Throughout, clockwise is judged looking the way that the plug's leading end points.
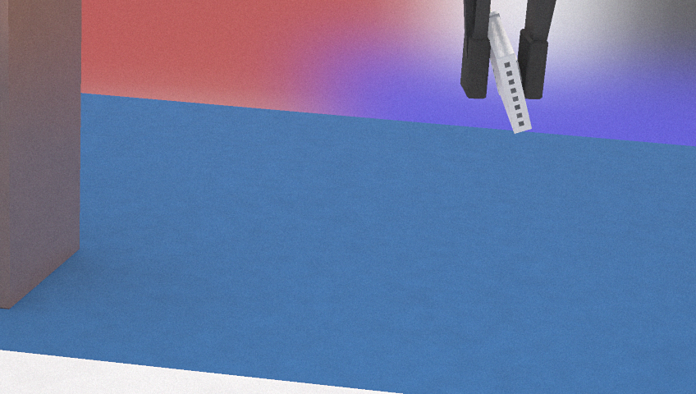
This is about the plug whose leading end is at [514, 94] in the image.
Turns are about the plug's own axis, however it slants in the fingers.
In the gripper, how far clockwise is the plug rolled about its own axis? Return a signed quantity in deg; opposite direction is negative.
19
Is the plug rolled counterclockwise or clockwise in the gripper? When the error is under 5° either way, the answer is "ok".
Clockwise
